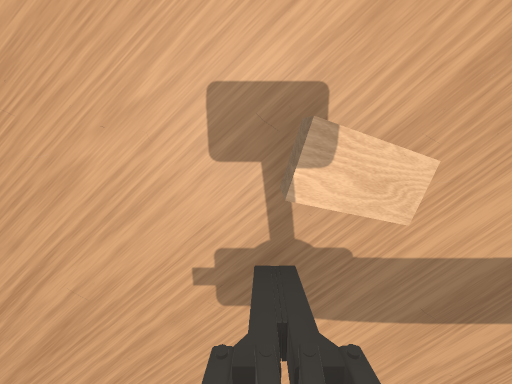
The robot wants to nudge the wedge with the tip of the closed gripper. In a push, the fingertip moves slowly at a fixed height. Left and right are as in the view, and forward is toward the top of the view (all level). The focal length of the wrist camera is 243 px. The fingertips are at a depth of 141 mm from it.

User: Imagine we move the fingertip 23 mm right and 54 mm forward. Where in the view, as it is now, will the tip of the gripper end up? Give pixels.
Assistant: (319, 191)

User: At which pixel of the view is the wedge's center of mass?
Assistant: (345, 171)

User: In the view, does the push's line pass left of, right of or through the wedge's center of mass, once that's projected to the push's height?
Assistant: Left of it

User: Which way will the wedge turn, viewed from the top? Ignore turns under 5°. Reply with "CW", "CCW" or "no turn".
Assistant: CW

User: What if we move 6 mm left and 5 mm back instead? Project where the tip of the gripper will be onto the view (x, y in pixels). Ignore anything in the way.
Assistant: (264, 288)
